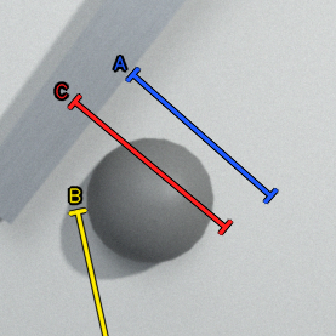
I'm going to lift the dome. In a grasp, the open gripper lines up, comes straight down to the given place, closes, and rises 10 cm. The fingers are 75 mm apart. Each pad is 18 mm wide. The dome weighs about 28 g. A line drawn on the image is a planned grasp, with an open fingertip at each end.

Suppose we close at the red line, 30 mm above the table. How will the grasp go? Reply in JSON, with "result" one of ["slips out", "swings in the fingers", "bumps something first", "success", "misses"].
{"result": "misses"}
